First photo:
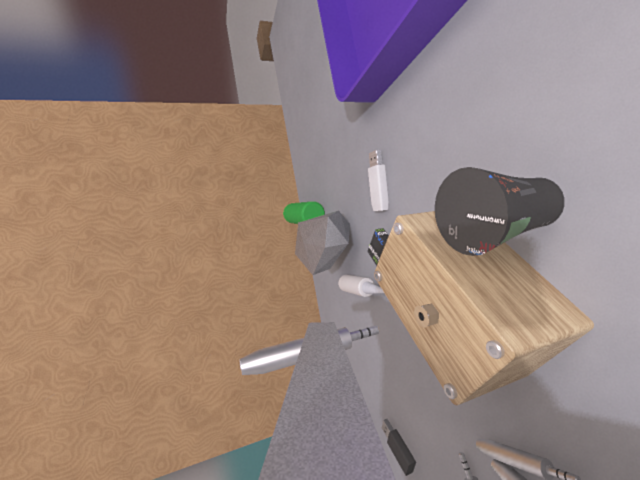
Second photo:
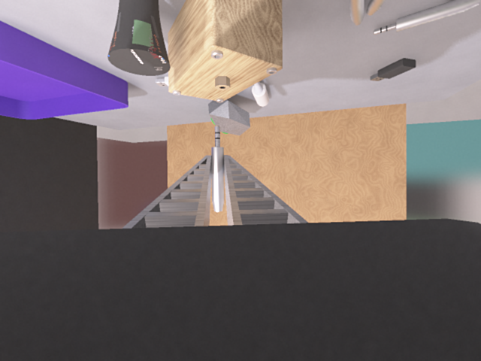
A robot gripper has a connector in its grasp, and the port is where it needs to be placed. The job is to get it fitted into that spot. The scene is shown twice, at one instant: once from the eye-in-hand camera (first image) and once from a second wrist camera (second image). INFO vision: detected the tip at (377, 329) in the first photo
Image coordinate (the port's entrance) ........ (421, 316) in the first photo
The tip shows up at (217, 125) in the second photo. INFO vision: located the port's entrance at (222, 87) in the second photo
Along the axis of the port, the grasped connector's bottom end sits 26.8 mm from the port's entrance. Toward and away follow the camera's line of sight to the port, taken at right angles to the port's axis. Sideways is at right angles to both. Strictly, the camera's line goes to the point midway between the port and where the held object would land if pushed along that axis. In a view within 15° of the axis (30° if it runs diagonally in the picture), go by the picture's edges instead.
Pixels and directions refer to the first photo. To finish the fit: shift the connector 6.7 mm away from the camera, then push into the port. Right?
Yes. It's already straight, so go ahead.
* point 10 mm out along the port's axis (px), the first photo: (403, 321)
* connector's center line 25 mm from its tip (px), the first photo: (321, 344)
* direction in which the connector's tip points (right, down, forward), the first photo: [0.93, -0.12, 0.34]
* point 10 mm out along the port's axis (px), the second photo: (222, 102)
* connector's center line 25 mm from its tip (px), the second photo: (217, 164)
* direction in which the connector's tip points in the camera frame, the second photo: [-0.01, -1.00, -0.01]
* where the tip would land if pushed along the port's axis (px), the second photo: (216, 84)
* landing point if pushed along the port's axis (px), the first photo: (430, 315)
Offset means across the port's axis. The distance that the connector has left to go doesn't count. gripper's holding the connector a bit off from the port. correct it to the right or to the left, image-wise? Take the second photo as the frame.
to the right
